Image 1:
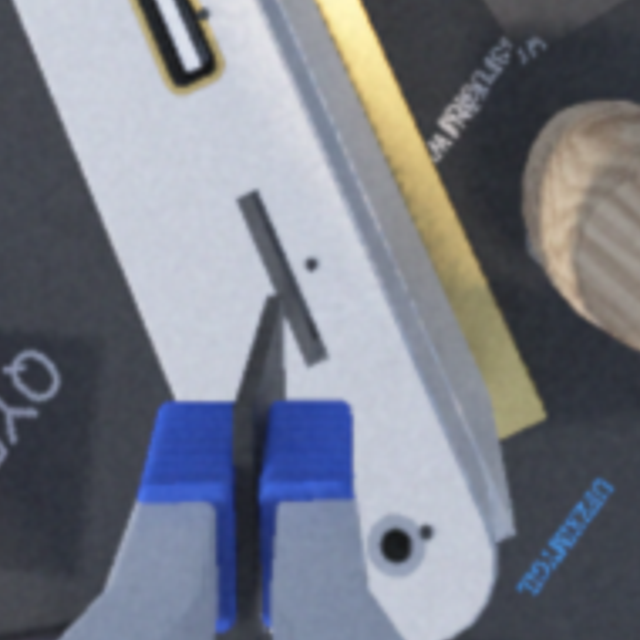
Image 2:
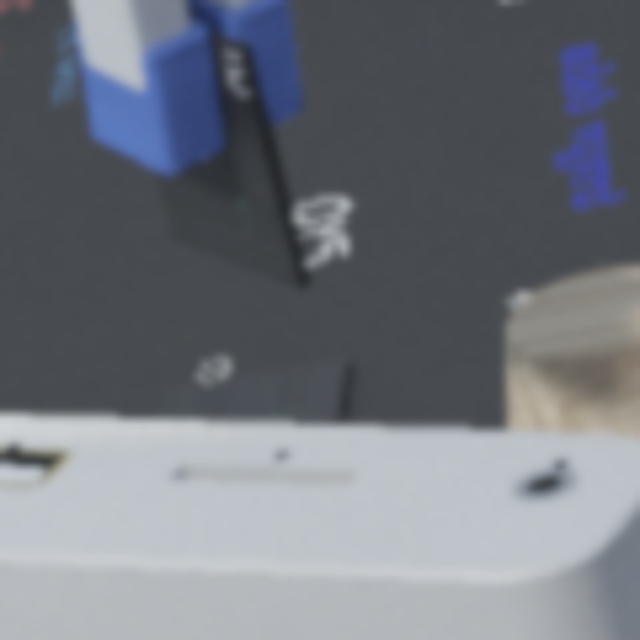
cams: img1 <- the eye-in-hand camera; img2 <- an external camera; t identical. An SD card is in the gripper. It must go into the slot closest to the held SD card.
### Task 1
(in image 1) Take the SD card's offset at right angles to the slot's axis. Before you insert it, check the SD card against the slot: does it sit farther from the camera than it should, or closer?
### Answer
Farther

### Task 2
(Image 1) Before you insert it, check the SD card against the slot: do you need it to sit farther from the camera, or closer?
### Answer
Closer

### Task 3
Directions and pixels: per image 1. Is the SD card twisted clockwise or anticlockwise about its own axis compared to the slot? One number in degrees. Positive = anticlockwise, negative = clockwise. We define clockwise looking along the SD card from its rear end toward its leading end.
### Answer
-23

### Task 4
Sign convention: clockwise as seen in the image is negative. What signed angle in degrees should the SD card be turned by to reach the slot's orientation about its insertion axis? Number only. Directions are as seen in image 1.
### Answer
23

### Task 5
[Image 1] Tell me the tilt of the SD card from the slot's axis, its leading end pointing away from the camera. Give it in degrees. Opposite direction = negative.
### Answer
-4

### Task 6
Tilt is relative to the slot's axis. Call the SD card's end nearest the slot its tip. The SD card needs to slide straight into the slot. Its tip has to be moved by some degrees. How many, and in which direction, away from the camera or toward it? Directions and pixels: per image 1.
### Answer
4 degrees, away from the camera.

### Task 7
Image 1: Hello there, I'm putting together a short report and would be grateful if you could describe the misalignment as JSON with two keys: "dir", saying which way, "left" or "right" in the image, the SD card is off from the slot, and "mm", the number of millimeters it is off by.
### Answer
{"dir": "right", "mm": 3.6}

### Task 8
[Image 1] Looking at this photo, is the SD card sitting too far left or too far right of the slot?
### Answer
It's sitting too far right.
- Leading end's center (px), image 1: [277, 396]
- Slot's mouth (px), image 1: [282, 277]
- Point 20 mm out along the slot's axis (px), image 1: [268, 320]
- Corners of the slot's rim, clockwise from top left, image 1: [234, 198], [257, 188], [330, 358], [307, 369]
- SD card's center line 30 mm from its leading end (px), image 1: [247, 526]
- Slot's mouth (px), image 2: [264, 475]
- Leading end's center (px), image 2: [242, 261]
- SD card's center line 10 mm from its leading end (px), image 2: [222, 188]
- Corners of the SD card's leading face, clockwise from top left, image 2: [172, 240], [186, 233], [313, 283], [299, 291]
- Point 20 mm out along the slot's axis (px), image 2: [222, 332]
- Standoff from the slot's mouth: 30.1 mm
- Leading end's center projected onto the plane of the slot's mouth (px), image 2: [305, 478]
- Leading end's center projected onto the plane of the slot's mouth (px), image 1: [296, 319]

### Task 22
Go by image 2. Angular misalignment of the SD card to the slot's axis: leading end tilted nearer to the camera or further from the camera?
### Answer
Further
